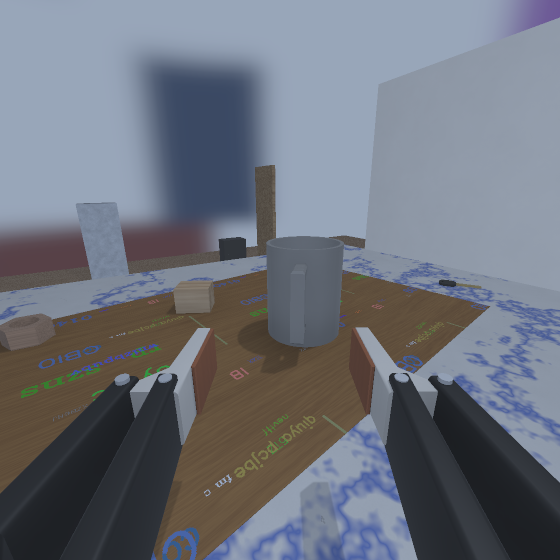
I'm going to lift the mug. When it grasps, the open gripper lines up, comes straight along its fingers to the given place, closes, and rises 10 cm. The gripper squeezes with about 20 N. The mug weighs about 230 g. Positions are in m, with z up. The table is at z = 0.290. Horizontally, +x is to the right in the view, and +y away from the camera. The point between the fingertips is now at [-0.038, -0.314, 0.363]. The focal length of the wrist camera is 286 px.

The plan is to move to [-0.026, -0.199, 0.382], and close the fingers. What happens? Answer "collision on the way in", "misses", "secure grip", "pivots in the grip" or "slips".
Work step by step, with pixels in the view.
Open fingertips: [256, 258] and [334, 258]
Their height above the table: 0.092 m
Way in: clear.
The fingers overlap it by 0.020 m from their tips.
Width at the pads: 0.014 m
Once gripped, the pads press on it head-on.
Weight: about 230 g
Center of mass: [303, 295]
The pads can hold that.
Answer: secure grip

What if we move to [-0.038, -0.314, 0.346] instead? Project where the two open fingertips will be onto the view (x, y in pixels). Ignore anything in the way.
[218, 377] and [347, 377]

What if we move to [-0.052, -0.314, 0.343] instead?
[193, 381] and [321, 381]

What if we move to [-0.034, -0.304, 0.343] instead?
[230, 369] and [351, 369]

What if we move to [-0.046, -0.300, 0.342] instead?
[210, 366] and [328, 366]
